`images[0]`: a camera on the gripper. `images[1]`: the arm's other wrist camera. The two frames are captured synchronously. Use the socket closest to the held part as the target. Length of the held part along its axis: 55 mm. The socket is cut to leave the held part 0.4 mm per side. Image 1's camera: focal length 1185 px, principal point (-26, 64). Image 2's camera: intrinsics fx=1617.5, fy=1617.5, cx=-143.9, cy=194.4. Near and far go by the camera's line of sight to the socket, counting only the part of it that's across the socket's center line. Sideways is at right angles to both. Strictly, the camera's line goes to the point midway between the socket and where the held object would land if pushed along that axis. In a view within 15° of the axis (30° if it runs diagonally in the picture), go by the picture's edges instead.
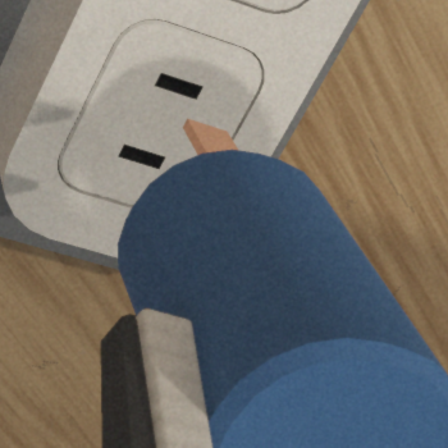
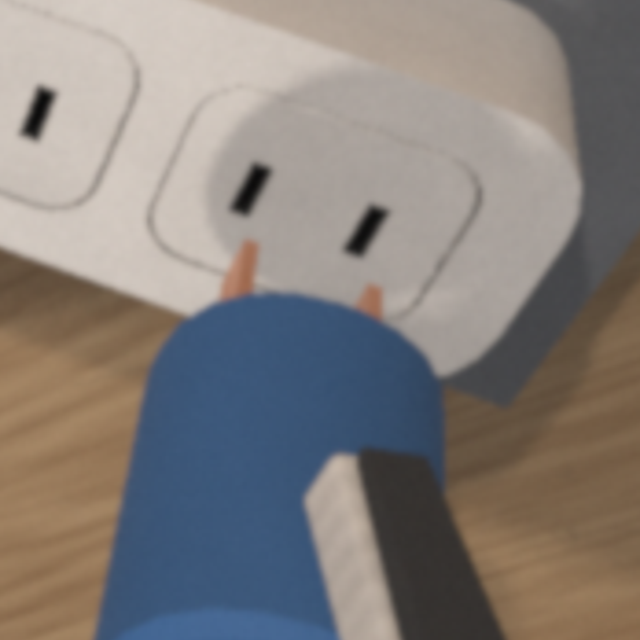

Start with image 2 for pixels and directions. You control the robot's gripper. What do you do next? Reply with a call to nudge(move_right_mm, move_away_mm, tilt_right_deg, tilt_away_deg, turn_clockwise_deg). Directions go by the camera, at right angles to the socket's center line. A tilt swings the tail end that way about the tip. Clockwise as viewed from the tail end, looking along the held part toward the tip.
nudge(-0.1, 0.2, 0, 0, 0)
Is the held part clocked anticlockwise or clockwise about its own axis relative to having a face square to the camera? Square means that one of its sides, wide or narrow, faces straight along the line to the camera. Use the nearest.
Clockwise
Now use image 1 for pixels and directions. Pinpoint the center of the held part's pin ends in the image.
(183, 165)
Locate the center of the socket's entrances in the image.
(160, 122)
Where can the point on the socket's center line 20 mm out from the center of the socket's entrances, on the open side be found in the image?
(197, 194)
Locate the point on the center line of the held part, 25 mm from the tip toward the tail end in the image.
(239, 272)
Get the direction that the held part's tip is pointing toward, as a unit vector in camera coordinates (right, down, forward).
[-0.12, -0.44, 0.89]
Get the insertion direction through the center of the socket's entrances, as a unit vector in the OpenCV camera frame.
[-0.11, -0.44, 0.89]
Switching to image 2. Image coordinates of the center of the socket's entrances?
(308, 210)
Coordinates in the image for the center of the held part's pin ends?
(301, 283)
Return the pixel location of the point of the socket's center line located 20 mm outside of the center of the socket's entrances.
(295, 335)
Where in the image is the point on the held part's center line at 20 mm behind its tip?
(287, 422)
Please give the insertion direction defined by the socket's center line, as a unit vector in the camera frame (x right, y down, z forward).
[0.27, -0.59, 0.76]
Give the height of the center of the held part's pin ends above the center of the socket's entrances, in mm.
12.4
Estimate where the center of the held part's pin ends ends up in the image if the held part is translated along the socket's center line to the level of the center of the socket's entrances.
(308, 208)
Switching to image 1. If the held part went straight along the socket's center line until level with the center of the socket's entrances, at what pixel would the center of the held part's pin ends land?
(161, 122)
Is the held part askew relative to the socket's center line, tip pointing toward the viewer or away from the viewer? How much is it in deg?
0.3° toward
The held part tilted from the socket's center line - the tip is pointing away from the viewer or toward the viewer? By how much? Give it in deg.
0.3° toward
